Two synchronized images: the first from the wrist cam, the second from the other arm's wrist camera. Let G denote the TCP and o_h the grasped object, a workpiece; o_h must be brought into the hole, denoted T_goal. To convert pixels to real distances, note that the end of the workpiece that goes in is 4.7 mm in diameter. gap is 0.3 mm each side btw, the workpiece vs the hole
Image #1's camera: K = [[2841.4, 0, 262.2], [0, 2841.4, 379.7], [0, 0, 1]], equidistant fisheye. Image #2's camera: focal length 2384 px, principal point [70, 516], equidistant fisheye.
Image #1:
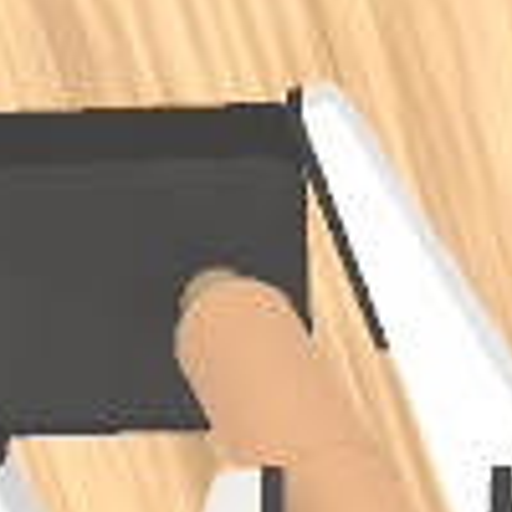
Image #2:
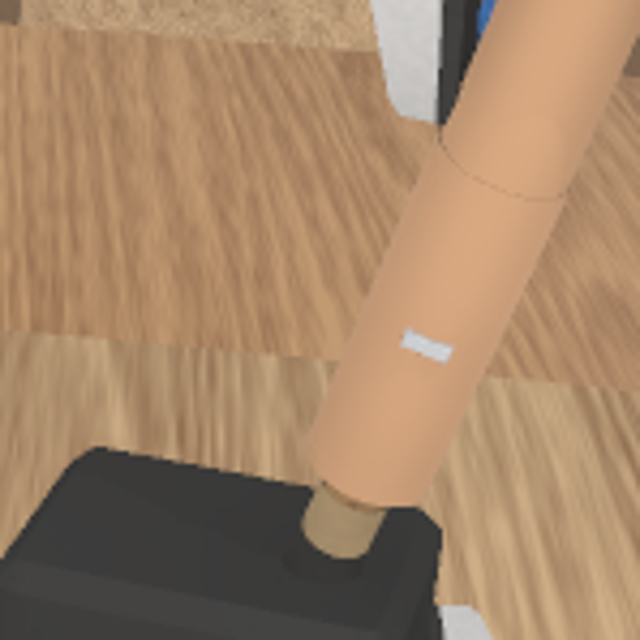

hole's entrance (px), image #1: [213, 323]
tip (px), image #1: [214, 298]
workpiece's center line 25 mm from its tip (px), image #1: [311, 466]
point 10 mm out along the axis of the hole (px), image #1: [207, 373]
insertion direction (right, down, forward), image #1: [0.02, -0.35, 0.94]
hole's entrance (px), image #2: [323, 563]
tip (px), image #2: [335, 534]
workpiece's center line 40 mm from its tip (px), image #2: [570, 10]
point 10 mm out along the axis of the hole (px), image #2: [338, 423]
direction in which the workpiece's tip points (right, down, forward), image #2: [-0.27, 0.73, 0.63]
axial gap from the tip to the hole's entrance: 0.1 cm
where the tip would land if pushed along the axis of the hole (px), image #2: [333, 548]
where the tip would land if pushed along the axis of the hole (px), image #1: [215, 293]

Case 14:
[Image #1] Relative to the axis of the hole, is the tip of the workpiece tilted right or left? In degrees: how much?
left, 17°

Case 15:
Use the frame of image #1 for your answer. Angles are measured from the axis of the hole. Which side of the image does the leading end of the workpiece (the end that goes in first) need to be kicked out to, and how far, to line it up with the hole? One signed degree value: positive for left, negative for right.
-17°

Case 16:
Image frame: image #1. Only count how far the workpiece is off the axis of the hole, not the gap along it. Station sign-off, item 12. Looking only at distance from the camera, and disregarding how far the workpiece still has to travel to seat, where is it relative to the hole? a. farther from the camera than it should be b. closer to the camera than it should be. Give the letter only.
b

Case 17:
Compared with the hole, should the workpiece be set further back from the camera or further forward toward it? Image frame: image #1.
Further back

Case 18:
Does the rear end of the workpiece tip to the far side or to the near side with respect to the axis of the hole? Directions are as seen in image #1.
far side

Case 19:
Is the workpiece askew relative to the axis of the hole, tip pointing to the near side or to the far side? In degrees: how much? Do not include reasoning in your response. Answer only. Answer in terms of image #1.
near side, 4°
